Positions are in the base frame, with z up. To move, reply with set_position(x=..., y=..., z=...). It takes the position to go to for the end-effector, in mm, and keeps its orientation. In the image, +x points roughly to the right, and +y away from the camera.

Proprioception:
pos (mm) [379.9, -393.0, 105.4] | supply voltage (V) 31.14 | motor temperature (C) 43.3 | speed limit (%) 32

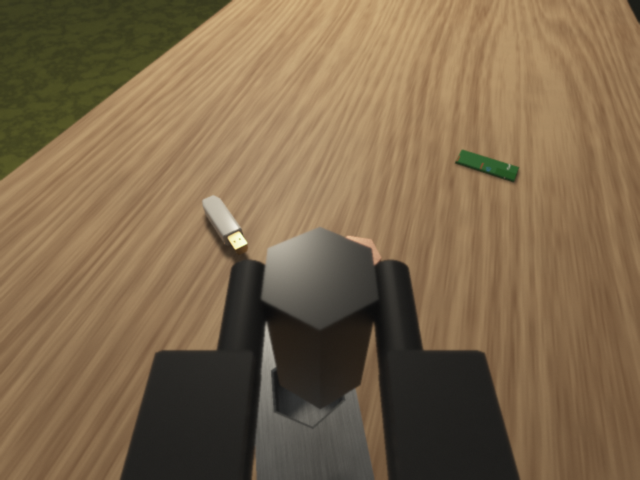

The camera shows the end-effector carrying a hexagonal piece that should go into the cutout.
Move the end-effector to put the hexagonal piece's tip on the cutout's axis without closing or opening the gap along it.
set_position(x=375.1, y=-386.3, z=105.4)
